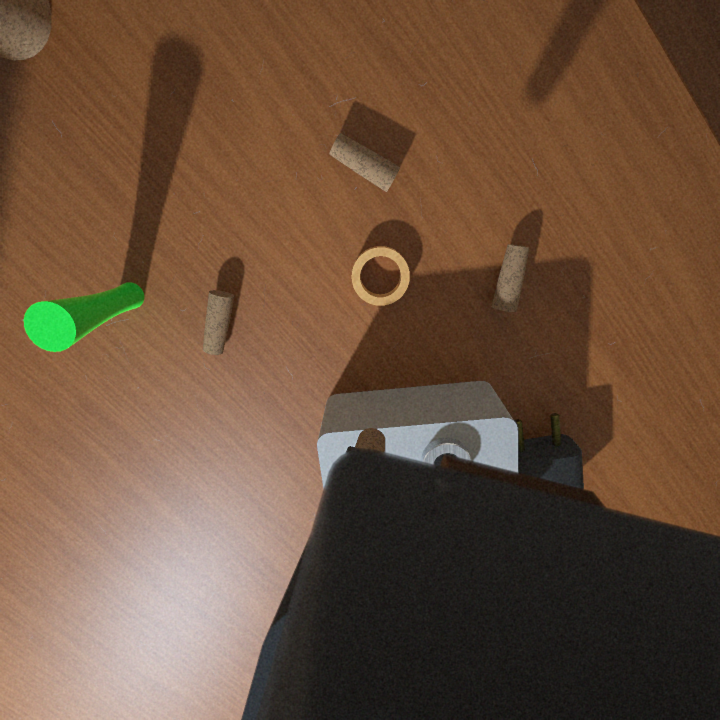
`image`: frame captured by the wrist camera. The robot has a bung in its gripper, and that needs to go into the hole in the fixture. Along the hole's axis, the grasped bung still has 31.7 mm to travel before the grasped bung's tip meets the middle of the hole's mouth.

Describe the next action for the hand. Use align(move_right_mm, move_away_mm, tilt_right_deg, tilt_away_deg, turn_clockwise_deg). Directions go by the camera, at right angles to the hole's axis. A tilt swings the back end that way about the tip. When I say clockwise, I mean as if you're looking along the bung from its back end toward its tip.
align(28.1, 34.4, 6, 0, 0)
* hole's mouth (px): [447, 465]
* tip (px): [371, 440]
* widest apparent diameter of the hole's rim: 28 px
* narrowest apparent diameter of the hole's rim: 24 px
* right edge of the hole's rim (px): [461, 463]
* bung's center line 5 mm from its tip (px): [370, 447]
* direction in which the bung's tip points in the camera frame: [0.12, -0.33, 0.94]
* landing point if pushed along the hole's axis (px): [371, 405]
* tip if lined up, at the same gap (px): [459, 508]
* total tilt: 6°
